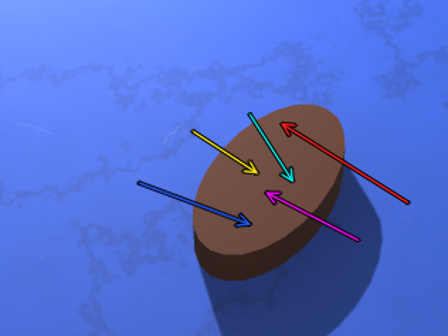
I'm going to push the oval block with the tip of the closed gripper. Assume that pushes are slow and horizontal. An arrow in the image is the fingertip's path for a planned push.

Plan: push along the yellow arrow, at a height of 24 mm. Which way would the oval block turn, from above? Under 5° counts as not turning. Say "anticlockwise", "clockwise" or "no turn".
no turn

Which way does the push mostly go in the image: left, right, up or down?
right
